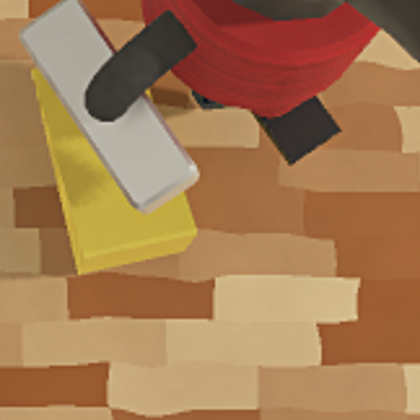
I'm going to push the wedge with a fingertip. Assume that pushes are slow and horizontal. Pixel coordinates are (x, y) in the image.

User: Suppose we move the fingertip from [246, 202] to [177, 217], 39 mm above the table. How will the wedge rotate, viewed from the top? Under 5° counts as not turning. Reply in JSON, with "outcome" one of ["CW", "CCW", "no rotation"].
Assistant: {"outcome": "CW"}
